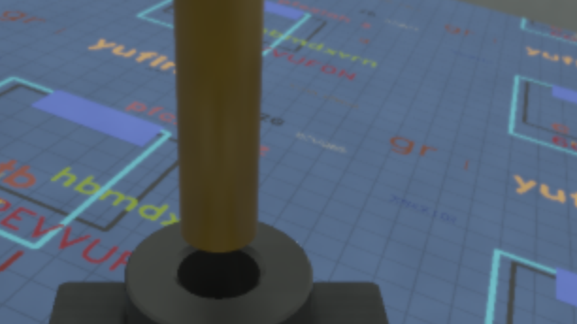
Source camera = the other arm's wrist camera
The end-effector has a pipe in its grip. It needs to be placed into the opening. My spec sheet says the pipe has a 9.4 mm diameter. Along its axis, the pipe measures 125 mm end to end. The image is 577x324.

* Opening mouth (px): [218, 267]
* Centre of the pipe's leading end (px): [218, 228]
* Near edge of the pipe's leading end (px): [218, 252]
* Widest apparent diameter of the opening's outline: 83 px
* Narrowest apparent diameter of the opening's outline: 53 px
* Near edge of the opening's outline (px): [218, 295]
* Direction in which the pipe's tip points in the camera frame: [0.00, 0.87, 0.48]
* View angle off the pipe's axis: 54 degrees
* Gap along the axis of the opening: 6 mm
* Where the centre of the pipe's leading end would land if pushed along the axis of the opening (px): [218, 267]
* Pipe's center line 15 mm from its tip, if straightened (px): [218, 118]
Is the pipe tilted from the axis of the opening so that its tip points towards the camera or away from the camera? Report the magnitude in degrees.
0 degrees
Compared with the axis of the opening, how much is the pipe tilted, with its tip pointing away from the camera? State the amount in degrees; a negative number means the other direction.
0
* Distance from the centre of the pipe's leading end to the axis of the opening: 0 mm
